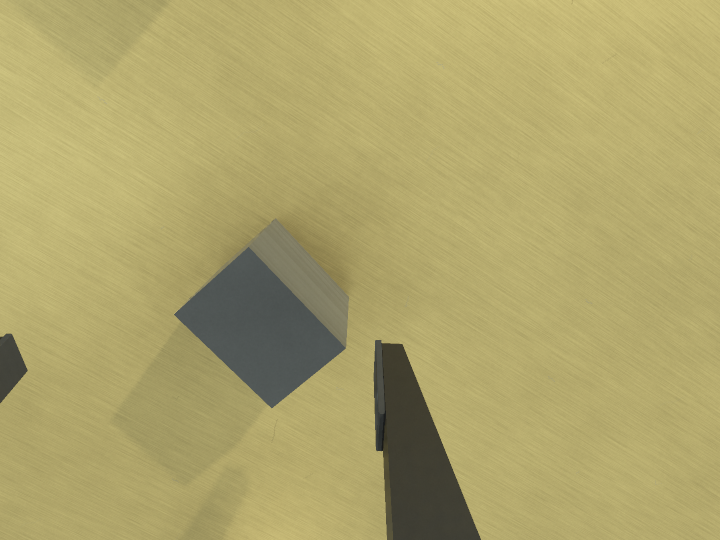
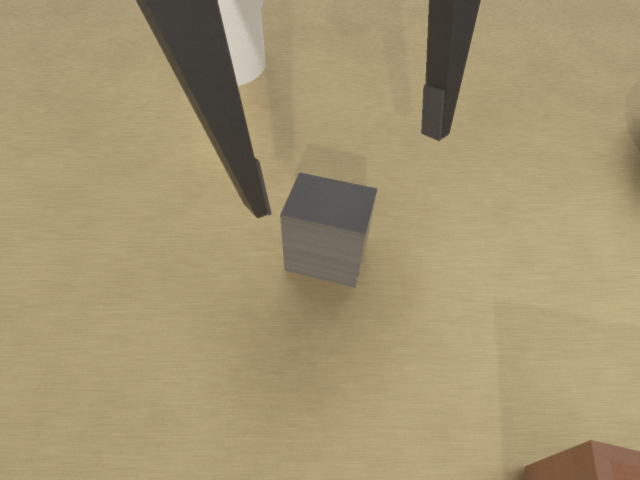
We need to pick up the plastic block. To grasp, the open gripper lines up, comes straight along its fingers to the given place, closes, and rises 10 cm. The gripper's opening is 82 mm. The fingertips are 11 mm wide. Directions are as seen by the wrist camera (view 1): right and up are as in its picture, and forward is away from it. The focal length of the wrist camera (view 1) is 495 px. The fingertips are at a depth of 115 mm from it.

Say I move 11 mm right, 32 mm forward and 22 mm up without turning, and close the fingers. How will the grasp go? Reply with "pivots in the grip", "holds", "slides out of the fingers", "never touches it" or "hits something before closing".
holds

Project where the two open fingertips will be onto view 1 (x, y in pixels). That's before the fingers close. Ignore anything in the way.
[132, 259] and [408, 264]

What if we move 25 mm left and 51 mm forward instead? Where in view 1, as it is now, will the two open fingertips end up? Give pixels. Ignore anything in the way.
[50, 326] and [294, 330]

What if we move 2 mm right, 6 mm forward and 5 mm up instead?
[44, 326] and [381, 332]

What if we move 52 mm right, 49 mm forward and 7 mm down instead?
[278, 349] and [526, 353]

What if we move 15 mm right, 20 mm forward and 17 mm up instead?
[127, 277] and [427, 283]

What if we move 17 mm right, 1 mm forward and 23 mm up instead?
[97, 250] and [448, 257]

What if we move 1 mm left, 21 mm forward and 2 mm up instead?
[69, 331] and [369, 336]
